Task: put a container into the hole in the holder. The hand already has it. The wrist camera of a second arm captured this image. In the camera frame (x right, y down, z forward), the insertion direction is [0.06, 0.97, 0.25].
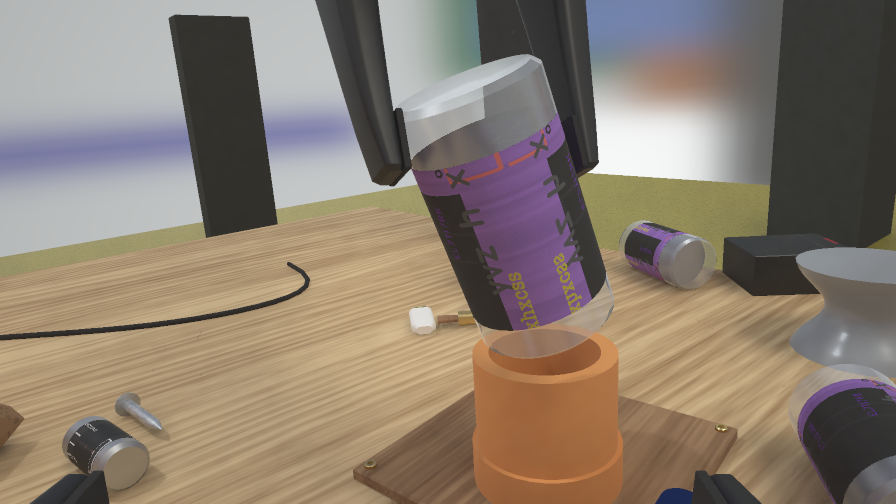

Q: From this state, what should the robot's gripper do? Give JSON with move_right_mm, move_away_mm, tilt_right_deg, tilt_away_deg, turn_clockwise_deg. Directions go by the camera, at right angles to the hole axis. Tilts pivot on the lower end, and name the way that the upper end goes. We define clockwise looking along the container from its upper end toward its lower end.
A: {"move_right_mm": -1.6, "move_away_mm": 40.5, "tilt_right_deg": 16, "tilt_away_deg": 12, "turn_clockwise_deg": 0}
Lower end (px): (547, 319)
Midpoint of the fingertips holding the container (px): (492, 176)
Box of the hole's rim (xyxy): [488, 329, 601, 375]
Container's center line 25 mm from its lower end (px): (523, 250)
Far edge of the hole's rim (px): (543, 329)
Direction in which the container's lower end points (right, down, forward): [0.36, 0.85, 0.38]
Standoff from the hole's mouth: 2.87 cm
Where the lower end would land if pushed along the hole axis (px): (549, 402)
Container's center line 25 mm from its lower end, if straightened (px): (545, 241)
